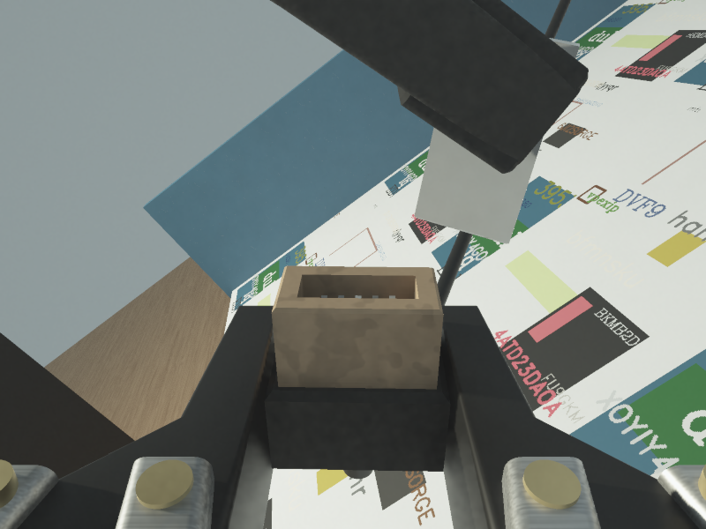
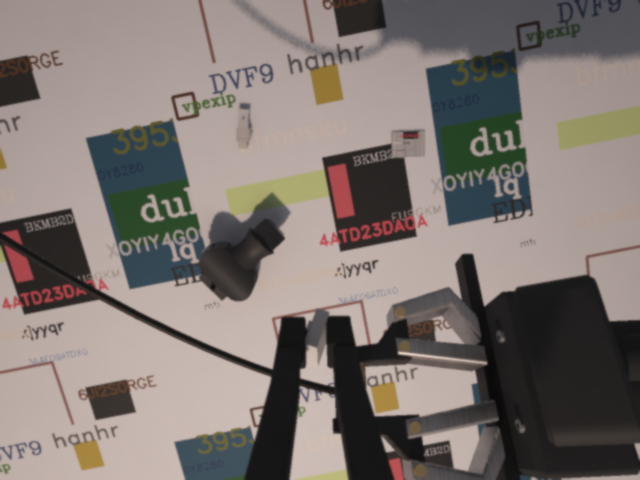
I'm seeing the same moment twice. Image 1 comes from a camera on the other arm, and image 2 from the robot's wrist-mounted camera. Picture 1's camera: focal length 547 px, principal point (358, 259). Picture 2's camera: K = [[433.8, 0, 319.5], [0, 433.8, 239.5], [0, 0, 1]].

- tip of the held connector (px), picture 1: (463, 225)
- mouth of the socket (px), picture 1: (358, 286)
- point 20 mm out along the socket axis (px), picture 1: (358, 113)
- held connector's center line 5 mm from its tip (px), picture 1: (472, 191)
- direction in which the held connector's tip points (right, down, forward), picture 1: [-0.15, 0.87, 0.47]
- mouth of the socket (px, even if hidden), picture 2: (353, 386)
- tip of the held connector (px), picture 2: (317, 350)
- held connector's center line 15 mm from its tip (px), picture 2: (317, 337)
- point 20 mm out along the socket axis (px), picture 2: (357, 380)
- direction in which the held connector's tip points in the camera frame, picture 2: [0.01, 0.56, 0.83]
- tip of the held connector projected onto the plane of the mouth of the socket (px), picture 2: (317, 351)
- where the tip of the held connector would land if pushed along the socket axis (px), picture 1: (462, 235)
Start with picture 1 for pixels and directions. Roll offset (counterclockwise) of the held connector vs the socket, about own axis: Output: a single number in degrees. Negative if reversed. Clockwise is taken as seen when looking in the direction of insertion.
-20
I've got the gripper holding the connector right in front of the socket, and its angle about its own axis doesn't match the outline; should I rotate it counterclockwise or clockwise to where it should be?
Rotate it 20° counterclockwise.
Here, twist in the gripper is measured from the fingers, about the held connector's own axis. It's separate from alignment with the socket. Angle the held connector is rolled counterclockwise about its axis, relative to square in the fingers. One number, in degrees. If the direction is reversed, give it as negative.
-20
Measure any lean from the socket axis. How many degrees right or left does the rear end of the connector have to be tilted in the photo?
9° left.
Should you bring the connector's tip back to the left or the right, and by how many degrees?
The right, 9°
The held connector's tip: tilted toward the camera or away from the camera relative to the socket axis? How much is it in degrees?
1 degree toward
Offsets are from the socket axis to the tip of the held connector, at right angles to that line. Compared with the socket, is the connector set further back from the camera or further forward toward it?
Further back
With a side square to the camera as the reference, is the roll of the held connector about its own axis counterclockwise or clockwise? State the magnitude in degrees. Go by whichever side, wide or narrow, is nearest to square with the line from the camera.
5 degrees clockwise
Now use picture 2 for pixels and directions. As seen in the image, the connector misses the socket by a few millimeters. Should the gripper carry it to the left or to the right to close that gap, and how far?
To the right, 14 mm
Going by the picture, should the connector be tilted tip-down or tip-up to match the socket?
tip-up
